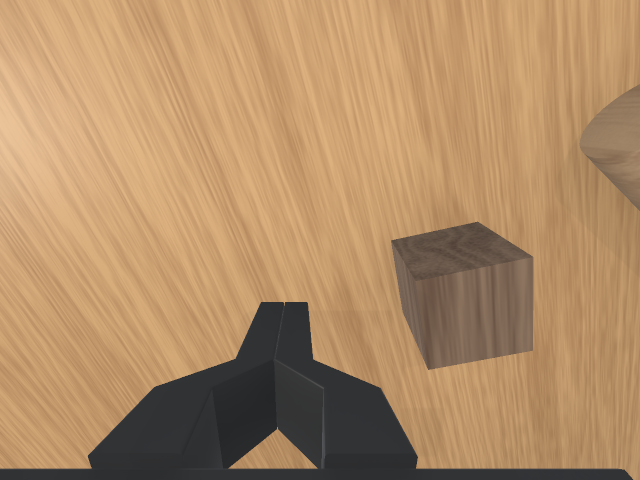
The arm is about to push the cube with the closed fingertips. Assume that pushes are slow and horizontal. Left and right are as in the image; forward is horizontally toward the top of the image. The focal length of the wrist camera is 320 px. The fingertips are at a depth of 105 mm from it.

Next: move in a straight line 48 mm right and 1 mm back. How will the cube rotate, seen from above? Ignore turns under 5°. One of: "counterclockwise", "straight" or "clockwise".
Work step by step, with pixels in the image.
The push goes from [285, 333] to [430, 334].
In the image, it goes mostly right.
The center of mass is at [454, 290]. Projected to the push's height, it's at [461, 298].
The push's line passes below the center of mass.
Pushing right, below the center of mass, turns it counterclockwise.
Answer: counterclockwise
